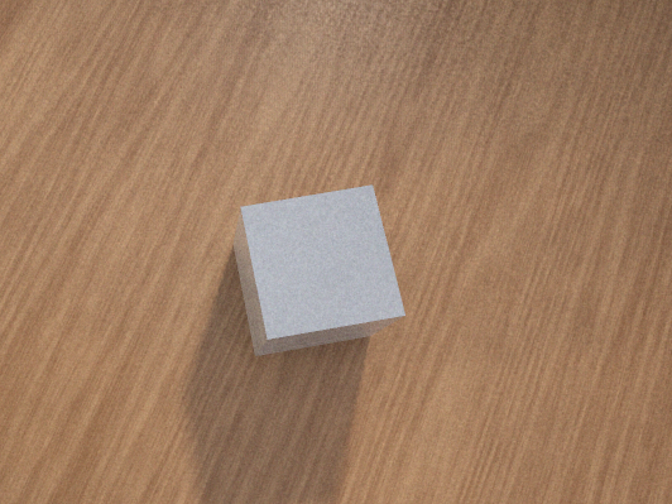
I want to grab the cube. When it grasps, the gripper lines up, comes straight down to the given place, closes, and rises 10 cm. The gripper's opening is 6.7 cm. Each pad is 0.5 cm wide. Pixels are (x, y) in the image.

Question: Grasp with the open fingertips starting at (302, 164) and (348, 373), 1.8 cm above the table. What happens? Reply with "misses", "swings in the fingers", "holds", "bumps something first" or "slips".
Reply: holds
